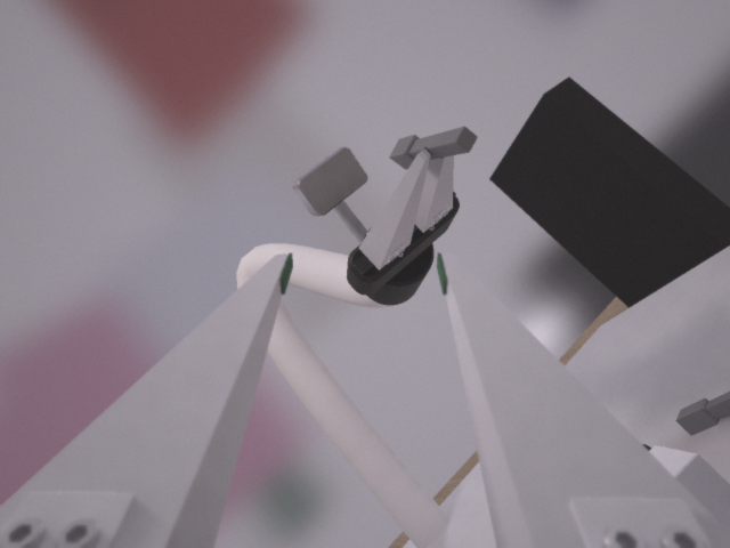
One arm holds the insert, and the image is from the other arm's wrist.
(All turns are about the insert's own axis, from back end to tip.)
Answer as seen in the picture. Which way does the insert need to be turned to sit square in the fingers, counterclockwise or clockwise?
clockwise

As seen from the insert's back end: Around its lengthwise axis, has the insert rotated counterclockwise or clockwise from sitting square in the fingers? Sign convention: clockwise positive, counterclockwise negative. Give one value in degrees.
22.4

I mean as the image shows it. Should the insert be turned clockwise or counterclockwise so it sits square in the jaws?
clockwise

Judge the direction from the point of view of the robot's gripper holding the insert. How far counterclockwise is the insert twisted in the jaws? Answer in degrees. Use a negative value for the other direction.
-22.4
